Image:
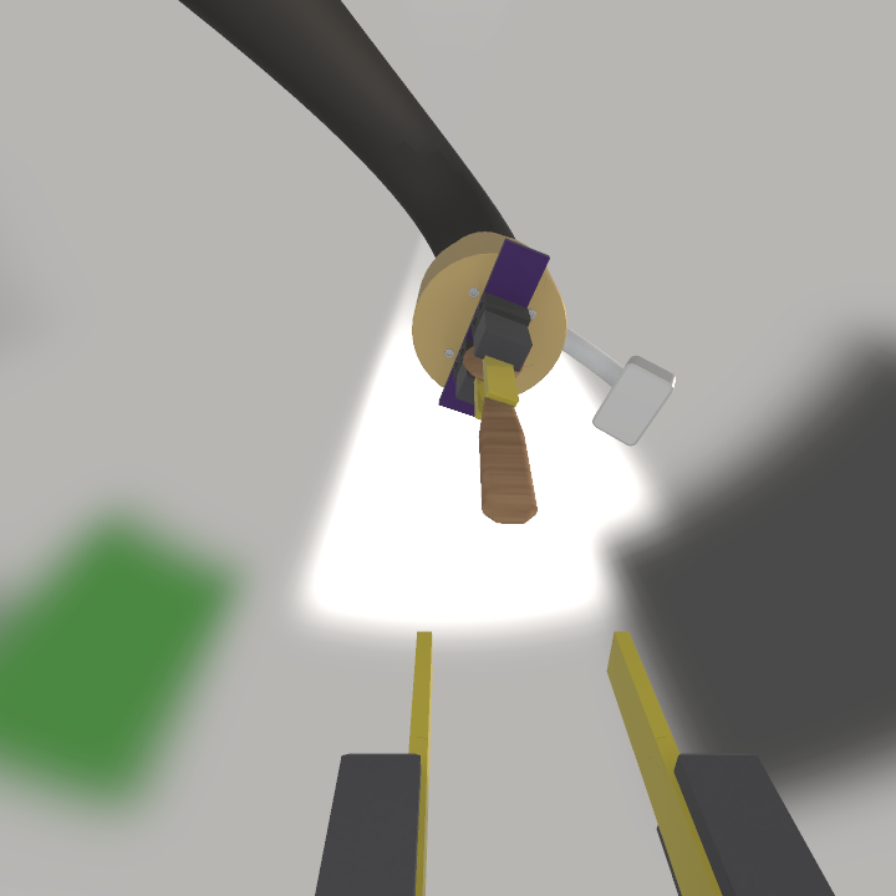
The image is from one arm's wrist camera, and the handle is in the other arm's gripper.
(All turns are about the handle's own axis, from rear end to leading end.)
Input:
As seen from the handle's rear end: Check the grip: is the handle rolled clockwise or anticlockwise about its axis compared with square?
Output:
Clockwise

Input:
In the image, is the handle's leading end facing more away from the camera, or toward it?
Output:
Toward

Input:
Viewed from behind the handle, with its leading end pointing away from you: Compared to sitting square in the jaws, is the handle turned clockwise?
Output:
Yes

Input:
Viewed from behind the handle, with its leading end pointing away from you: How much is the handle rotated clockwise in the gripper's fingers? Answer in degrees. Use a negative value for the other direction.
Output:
19.5
